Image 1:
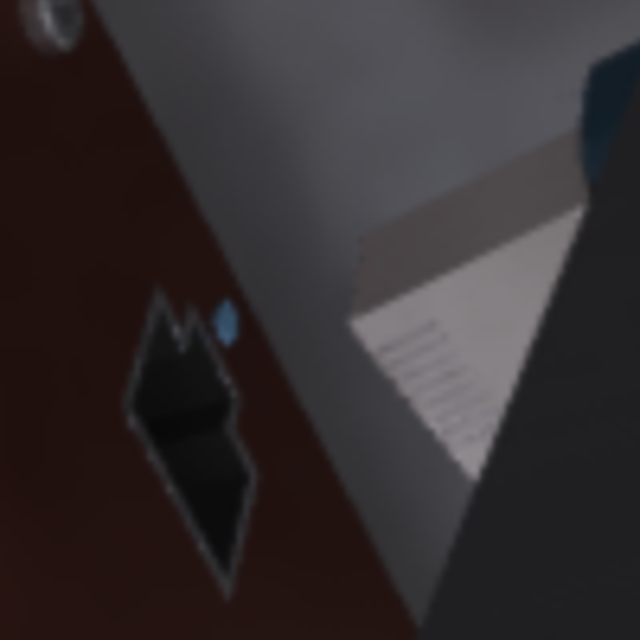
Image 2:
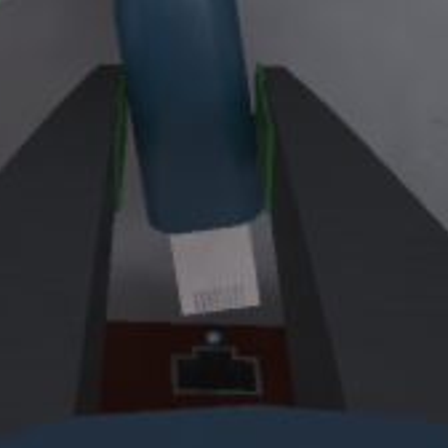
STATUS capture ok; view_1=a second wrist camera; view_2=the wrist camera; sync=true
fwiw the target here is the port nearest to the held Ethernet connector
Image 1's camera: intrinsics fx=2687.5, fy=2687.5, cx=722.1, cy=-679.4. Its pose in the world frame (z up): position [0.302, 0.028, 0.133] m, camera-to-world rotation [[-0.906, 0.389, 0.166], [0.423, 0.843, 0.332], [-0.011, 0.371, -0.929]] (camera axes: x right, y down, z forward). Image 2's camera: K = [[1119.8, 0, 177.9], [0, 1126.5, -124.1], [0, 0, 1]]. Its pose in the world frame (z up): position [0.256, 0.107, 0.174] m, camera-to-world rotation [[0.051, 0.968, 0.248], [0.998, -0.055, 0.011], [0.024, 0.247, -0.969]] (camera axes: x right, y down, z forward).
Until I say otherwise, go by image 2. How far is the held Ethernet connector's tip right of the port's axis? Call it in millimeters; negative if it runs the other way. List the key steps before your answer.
Tip at (220, 298), port at (216, 374)
Gap along the axis ≈ 12.0 mm
Pushed straight in, it lands at (215, 366)
Its miss has a component of 0.8 px left
Scale that way ≈ 6.52 px/mm
Offset = 0.8 / 6.52 = 0.1 mm
Answer: -0.1

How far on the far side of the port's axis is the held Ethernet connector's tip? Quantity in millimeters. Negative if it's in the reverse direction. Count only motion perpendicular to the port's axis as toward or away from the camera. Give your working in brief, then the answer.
Image 2: tip at (220, 298), port at (216, 374)
Image 1: tip at (414, 358), port at (192, 441)
Let g be the gap along the axis, d the offset away from image 2's camera, and s the offset to the right in image 2
s ≈ -0.1 mm
In image 2 it looks 10.6 mm out along the axis: 0.79 g + 0.61 d = 10.6
In image 1 it looks -1.1 mm across the axis (down is positive): -0.56 d + 0.83 s = -1.1
Solving: g = 12.0 mm, d = 1.8 mm
Answer: 1.8

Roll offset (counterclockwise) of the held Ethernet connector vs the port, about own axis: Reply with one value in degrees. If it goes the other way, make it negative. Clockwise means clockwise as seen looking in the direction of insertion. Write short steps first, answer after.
Across its tip, its midline runs from (182, 303) to (258, 293)
Matched to the port, that would run from (182, 303) to (258, 292)
So it's rolled about 1° clockwise
Answer: -1

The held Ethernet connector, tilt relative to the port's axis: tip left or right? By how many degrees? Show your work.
Tip at (220, 298)
30 mm back along its center line: (192, 115)
If it were straight, that would be at (233, 116)
The difference has a component of 41.1 px left
At about 6.86 px/mm, that's 41.1 / 6.86 = 6.0 mm
Its tail end leans asin(6.0 / 30) = 12° that way, so its tip points right
Answer: 12 deg right

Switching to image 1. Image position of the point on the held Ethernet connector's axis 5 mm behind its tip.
(497, 317)

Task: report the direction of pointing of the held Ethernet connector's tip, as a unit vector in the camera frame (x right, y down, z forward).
[-0.86, 0.48, 0.17]

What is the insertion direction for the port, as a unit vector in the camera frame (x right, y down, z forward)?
[-0.94, 0.30, 0.13]

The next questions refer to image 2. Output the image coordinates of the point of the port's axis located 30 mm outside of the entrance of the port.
(228, 197)

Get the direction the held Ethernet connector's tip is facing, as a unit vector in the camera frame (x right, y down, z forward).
[0.15, 0.97, 0.22]

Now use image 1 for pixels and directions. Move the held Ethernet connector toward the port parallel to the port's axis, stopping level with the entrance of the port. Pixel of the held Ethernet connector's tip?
(199, 416)
